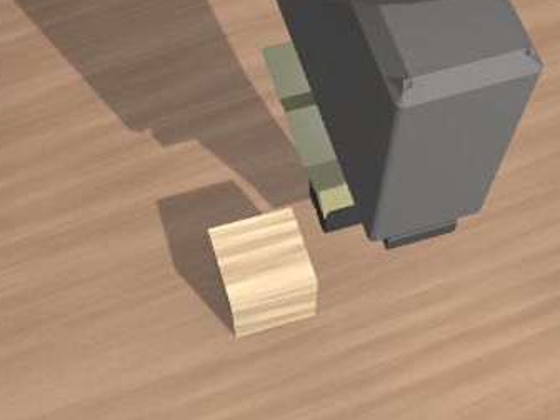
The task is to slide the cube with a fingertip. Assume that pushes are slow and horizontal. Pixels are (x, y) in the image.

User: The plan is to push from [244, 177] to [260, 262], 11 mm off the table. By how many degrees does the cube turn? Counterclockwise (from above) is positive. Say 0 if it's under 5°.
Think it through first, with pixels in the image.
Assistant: In the image, it goes mostly down.
The center of mass is at [262, 273]. Projected to the push's height, it's at [263, 277].
The push's line passes through the center of mass.
Pushing down, through the center of mass, slides it with almost no turn.
Answer: 0
